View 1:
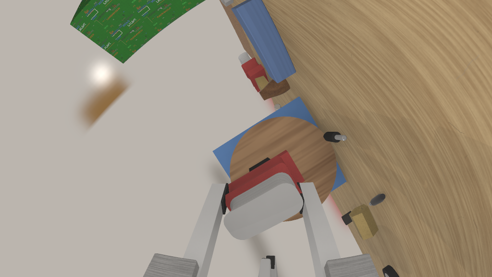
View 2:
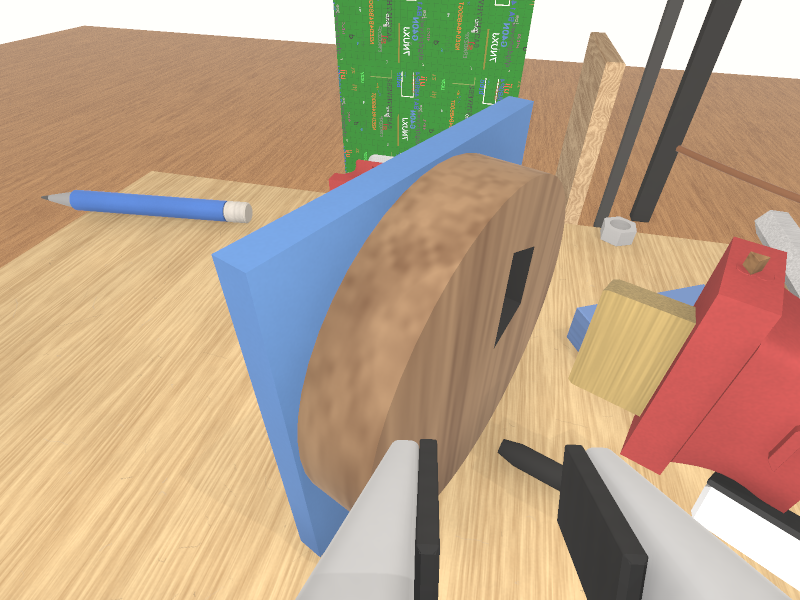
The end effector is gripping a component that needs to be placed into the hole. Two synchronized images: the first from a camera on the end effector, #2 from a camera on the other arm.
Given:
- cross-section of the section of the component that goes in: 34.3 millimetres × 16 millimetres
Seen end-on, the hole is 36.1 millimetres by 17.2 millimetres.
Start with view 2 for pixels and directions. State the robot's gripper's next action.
It's lined up and straight, so push it straight in.
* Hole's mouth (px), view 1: (262, 170)
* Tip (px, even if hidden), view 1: (262, 176)
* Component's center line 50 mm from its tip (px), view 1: (262, 196)
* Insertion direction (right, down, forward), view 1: [0.11, -0.08, 0.99]
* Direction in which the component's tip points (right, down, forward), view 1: [0.10, -0.08, 0.99]
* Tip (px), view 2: (593, 322)
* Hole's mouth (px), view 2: (515, 290)
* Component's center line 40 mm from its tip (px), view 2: (761, 392)
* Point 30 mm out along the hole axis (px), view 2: (618, 332)
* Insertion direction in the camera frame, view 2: [-0.82, -0.38, 0.43]
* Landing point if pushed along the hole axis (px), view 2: (515, 290)
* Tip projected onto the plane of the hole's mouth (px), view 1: (262, 170)
